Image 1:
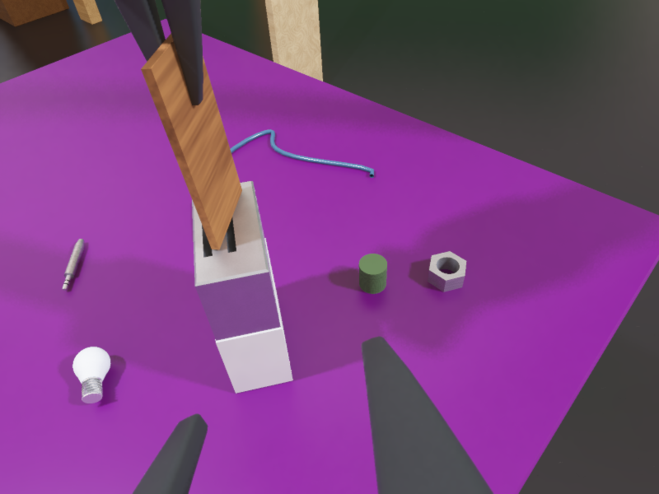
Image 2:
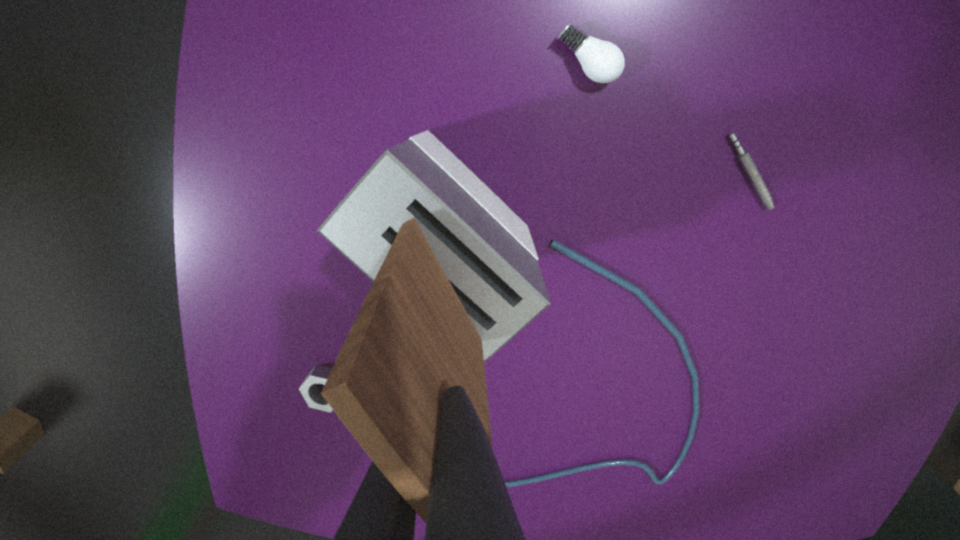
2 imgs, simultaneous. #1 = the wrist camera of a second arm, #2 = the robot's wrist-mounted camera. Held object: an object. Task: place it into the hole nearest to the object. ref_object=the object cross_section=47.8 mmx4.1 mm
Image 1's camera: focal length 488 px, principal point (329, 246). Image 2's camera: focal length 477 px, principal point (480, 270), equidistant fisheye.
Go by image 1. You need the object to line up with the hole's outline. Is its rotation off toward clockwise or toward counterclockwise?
It's off toward clockwise.
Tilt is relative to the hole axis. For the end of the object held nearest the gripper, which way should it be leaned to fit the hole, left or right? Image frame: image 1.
right
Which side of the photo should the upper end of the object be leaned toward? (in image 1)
The right.
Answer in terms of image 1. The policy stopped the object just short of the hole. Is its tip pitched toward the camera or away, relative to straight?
Its tip is pitched toward the camera.
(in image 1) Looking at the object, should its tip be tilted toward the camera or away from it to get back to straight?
away
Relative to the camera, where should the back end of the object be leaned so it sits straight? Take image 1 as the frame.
Toward the camera
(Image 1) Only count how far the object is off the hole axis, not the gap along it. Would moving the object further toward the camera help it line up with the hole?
Yes
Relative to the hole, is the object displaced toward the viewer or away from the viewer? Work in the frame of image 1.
Away from the viewer
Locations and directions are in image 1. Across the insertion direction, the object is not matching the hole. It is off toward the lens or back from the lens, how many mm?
Back from the lens, 1.6 mm.
